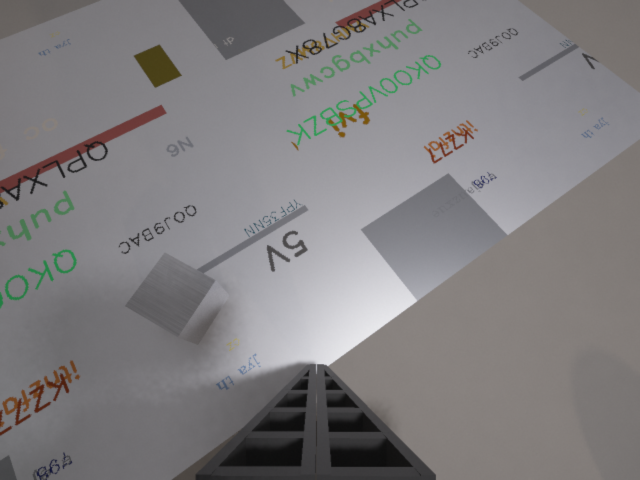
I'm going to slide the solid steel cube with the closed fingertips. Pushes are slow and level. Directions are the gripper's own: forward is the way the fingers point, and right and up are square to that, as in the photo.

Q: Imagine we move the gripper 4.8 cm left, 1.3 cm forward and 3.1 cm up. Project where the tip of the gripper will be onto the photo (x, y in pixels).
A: [211, 296]

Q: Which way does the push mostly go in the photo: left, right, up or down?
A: left

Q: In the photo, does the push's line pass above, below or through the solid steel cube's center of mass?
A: Above it

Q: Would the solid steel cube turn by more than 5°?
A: Yes
